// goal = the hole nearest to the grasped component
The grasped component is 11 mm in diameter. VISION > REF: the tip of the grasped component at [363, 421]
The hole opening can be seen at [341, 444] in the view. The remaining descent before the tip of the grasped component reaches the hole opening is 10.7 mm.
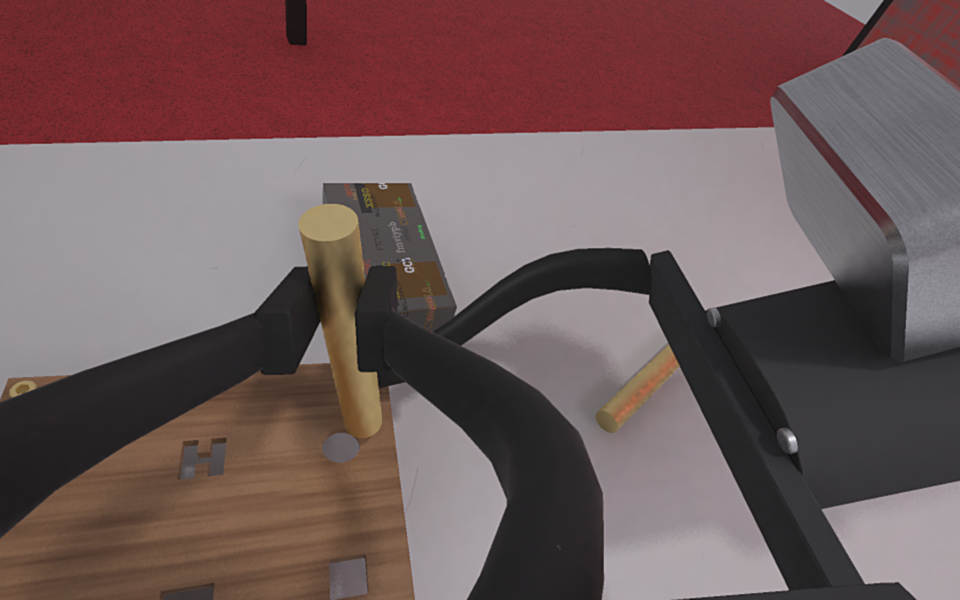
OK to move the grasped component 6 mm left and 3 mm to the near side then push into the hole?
No. Tilt the grasped component's tail end 9 deg right, pivoting on its tip. Then make that move, and slide it straight in.
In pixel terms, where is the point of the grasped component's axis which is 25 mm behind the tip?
[355, 373]
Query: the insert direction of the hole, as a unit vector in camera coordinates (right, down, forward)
[-0.23, 0.65, 0.72]
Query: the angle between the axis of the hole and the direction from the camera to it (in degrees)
26
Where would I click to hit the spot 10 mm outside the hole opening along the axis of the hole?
[342, 429]
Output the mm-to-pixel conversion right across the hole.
3.4
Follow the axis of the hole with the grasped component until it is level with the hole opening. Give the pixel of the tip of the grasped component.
[360, 437]
